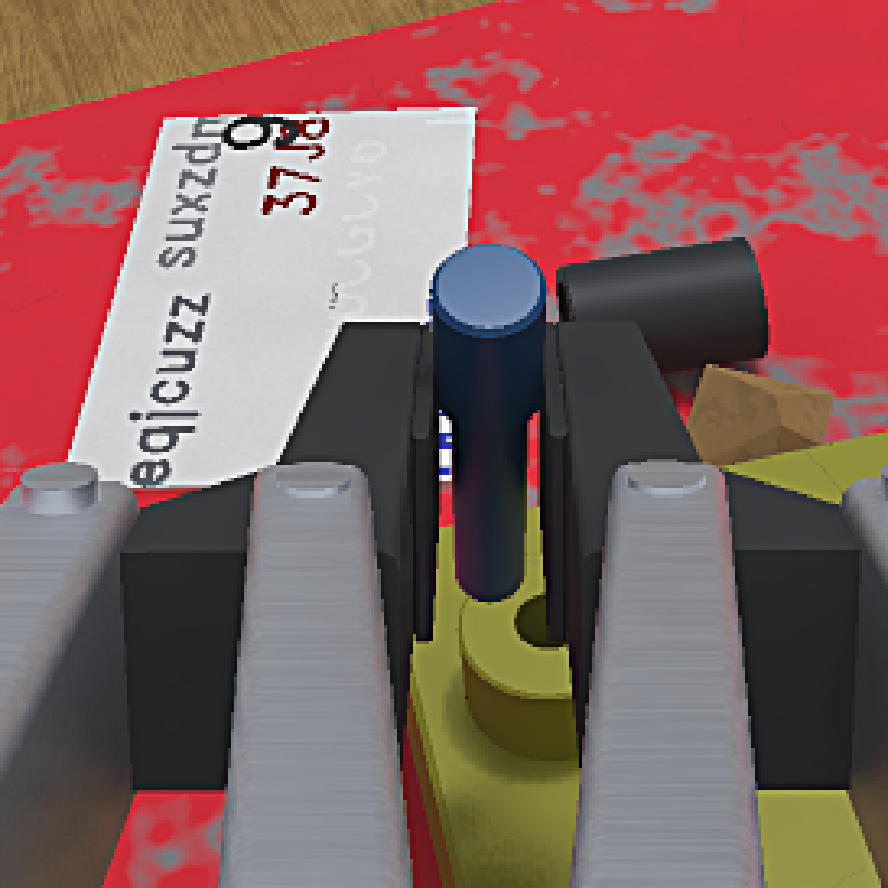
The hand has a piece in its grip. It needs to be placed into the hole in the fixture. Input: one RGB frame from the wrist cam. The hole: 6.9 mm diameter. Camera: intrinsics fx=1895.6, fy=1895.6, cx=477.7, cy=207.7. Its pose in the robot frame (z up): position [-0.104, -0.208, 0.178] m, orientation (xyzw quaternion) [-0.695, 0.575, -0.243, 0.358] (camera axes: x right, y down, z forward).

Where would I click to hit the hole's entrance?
(549, 620)

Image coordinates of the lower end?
(490, 574)

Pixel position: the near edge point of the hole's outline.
(552, 649)

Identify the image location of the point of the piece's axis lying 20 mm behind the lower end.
(489, 455)

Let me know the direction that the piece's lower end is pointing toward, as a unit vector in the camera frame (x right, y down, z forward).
[0.01, 0.63, 0.78]

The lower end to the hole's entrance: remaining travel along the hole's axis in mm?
16.7 mm

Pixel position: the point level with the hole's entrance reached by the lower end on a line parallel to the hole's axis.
(502, 690)

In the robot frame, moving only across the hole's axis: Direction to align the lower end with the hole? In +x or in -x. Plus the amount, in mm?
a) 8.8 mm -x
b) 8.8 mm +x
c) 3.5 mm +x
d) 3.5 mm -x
b

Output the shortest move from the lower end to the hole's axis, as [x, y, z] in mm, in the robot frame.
[8.8, -2.8, 0.0]

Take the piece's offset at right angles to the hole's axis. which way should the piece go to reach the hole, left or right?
right

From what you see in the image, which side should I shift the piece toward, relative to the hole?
The right

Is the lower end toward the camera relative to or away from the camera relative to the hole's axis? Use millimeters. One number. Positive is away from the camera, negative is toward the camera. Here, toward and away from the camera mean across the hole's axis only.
-7.7

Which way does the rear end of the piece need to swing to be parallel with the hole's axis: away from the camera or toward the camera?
away

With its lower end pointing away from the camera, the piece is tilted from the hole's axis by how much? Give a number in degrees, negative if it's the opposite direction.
+12

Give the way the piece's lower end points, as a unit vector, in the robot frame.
[0.19, 0.11, -0.98]

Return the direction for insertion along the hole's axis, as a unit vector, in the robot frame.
[0.00, 0.00, -1.00]

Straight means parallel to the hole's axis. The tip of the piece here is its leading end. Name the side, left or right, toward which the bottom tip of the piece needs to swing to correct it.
right
